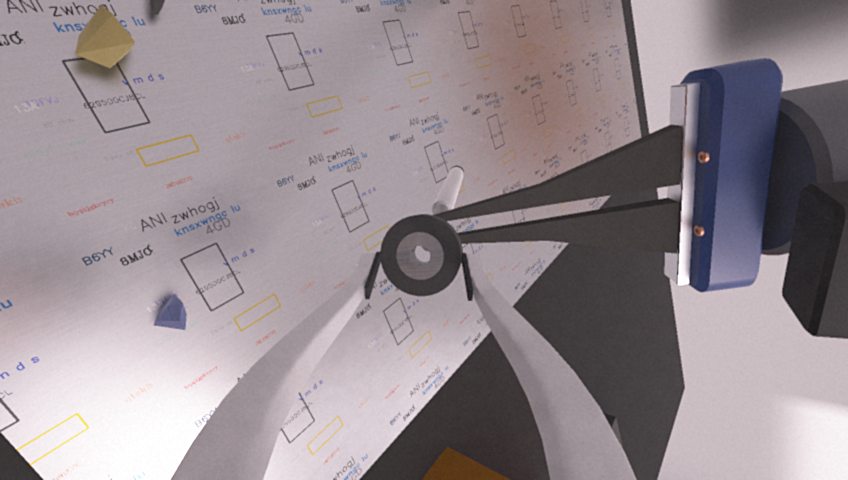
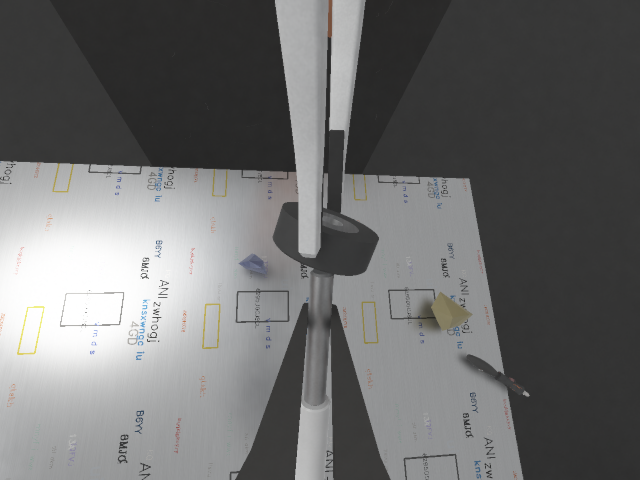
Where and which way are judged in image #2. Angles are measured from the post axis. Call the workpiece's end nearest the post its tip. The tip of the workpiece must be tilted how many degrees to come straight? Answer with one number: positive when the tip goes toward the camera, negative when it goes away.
+2.3°
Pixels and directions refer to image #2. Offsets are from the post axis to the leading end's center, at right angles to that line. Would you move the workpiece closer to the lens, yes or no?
Yes
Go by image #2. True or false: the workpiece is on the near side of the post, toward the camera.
False
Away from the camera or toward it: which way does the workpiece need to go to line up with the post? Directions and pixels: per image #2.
toward
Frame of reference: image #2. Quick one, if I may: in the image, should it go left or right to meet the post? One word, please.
right
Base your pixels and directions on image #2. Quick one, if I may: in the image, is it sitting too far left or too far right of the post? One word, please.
left
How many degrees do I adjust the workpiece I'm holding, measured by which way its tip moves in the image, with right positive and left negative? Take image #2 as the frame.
15.7°
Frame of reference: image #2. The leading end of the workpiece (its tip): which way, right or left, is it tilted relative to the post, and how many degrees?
Left, 15.7°
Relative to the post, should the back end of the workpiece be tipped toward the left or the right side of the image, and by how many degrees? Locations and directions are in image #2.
Toward the left side, 15.7 degrees
